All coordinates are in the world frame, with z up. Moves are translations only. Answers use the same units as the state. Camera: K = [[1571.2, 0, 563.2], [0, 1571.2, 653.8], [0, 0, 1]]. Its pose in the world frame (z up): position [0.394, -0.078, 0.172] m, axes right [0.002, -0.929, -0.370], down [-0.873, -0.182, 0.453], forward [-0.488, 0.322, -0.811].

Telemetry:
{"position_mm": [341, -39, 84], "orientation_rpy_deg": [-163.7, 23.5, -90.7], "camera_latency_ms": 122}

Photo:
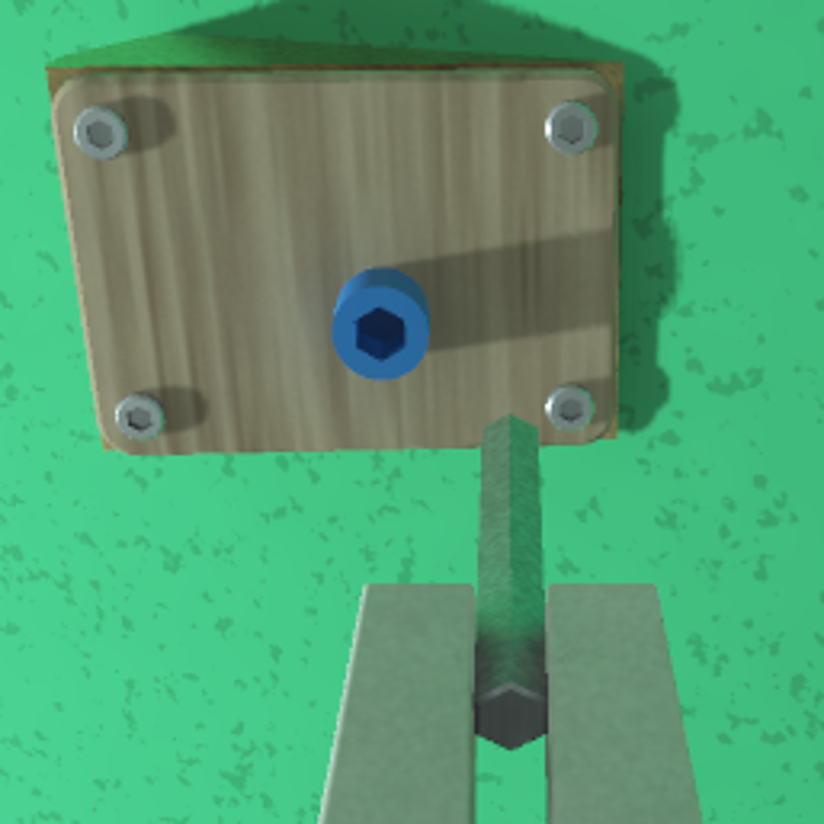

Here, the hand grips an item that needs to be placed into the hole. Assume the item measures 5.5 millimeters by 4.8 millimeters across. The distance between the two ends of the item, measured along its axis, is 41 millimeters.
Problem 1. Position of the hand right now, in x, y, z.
[341, -39, 84]
